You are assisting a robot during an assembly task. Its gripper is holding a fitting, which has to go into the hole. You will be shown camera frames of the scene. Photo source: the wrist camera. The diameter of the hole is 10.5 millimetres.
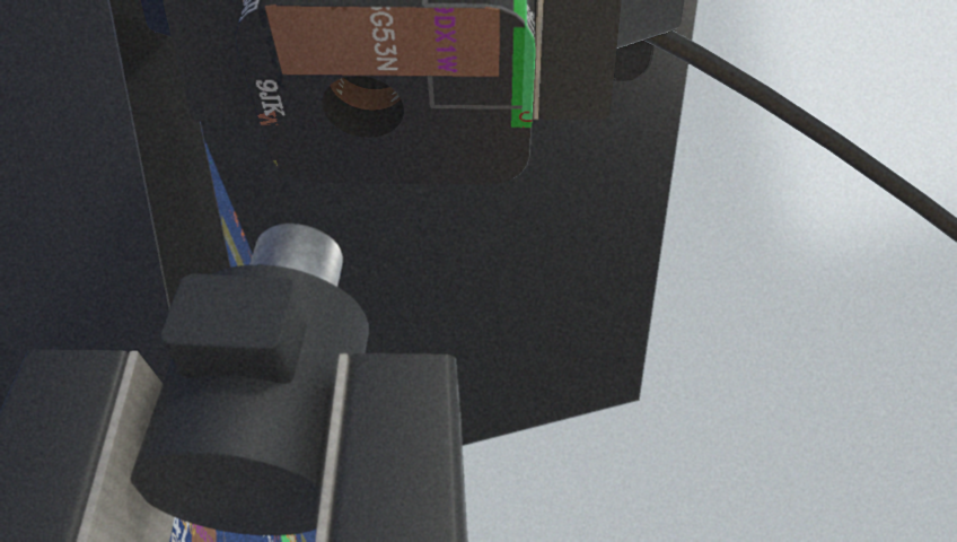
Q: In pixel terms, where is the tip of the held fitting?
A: (300, 250)
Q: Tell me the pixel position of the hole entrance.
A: (363, 107)
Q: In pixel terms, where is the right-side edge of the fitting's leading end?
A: (340, 259)
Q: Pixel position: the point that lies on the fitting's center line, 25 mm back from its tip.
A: (247, 449)
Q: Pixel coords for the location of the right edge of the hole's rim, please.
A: (403, 116)
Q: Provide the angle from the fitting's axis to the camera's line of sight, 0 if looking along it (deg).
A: 52°
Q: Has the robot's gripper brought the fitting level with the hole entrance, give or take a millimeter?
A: no
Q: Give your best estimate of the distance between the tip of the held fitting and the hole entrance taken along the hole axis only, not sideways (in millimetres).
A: 21.9 mm
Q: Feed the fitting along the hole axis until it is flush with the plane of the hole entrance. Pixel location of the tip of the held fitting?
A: (326, 119)
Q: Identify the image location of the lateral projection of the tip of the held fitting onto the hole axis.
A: (342, 240)
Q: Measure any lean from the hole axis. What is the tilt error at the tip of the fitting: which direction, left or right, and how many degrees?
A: Right, 3°
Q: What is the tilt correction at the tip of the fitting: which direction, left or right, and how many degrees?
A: Left, 3°
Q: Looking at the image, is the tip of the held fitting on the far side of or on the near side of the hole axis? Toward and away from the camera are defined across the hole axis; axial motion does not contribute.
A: far side
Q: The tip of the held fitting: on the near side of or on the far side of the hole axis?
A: far side
